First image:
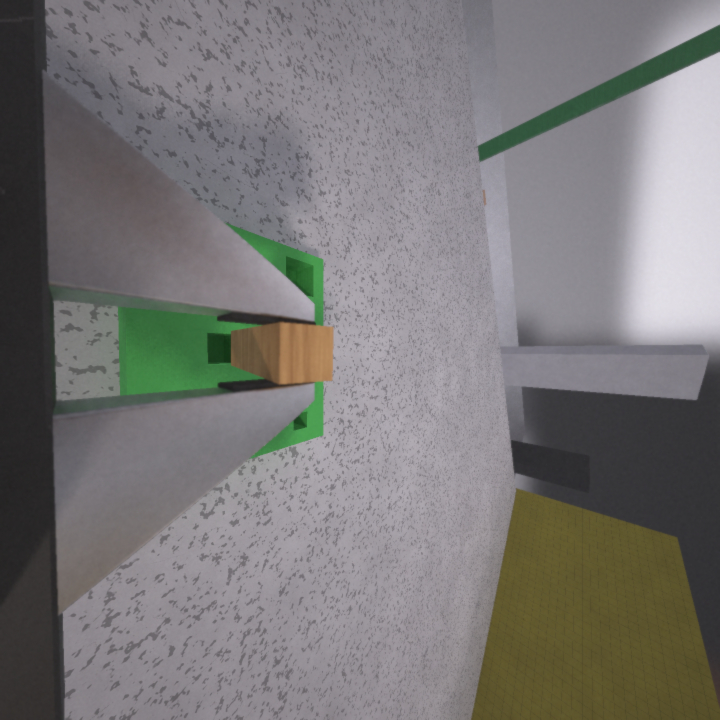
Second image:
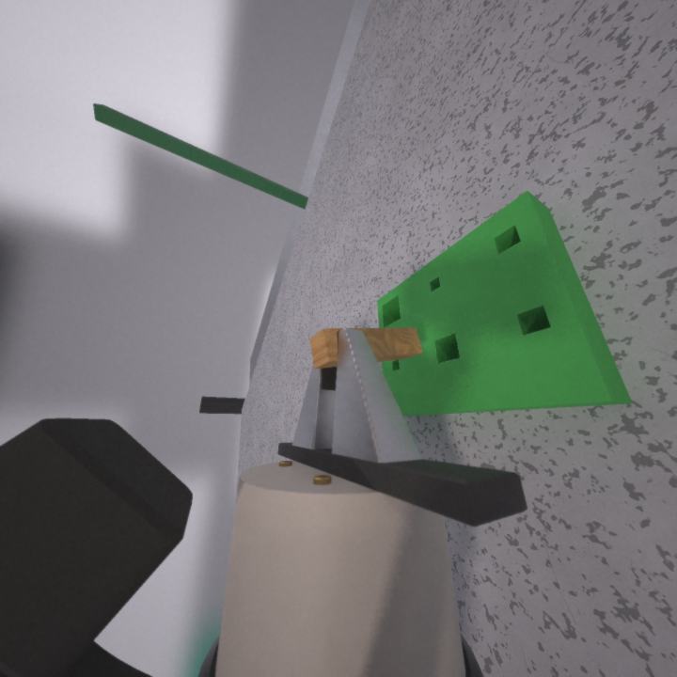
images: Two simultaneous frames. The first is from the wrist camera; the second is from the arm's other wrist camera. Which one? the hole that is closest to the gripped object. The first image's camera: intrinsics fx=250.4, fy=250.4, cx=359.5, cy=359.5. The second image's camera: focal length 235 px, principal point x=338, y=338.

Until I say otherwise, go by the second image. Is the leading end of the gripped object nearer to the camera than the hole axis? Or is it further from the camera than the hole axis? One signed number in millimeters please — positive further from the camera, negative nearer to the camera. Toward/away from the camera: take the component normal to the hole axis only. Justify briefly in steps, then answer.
The second image: tip at x=409, y=343, hole at x=446, y=348
The first image: tip at x=249, y=348, hole at x=224, y=348
Let g be the gap along the axis, d the offset away from the second image's camera, and s the offset downward in the second image
s ≈ 1.3 mm
In the second image it looks 17.1 mm out along the axis: 0.63 g + 0.78 d - 0.01 s = 17.1
In the first image it looks 0.0 mm across the axis (down is positive): -0.89 d - 0.46 s = 0.0
Solving: g = 28.0 mm, d = -0.7 mm
So: -0.7
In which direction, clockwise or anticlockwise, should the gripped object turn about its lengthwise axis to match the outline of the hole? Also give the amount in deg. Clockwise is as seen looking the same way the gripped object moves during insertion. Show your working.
Across its tip, its midline runs from x=406, y=332 to x=413, y=356
Matched to the hole, that would run from x=406, y=332 to x=413, y=356
So it's rolled about 0°
So: 0°
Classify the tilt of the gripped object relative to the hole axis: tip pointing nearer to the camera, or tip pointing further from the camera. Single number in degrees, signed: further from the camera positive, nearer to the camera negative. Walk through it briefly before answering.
If it were straight, the gripped object would be seen about 47° from end-on
It's seen about 41° from end-on
Its back end leans 47 - 41 = 6° nearer to the camera, so its tip points further from the camera
So: +6
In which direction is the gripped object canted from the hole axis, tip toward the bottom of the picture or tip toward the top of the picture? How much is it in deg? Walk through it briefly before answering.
Tip at x=409, y=343
50 mm back along its center line: x=324, y=349
If it were straight, that would be at x=320, y=326
The difference has a component of 21.2 px toward the bottom of the picture
At about 2.43 px/mm, that's 21.2 / 2.43 = 8.7 mm
Its back end leans asin(8.7 / 50) = 10° that way, so its tip points toward the top of the picture
So: Up, 10°
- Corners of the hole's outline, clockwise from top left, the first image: x=207, y=332, x=239, y=334, x=239, y=363, x=208, y=364
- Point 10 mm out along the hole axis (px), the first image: x=233, y=348
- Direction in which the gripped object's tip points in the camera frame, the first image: [-0.60, -0.06, 0.80]
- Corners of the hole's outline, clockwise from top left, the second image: x=434, y=341, x=454, y=333, x=459, y=357, x=438, y=363
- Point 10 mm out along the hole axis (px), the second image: x=433, y=346
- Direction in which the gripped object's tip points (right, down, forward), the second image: [0.85, -0.03, 0.53]
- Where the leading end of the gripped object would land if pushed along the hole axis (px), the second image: x=446, y=351
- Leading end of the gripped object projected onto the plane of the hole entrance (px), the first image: x=221, y=348
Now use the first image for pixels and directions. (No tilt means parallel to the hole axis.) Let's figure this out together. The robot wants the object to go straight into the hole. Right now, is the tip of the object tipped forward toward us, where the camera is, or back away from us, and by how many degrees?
Back away from us, 12 degrees.
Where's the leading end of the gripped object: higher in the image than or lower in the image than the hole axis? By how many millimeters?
0.0 mm
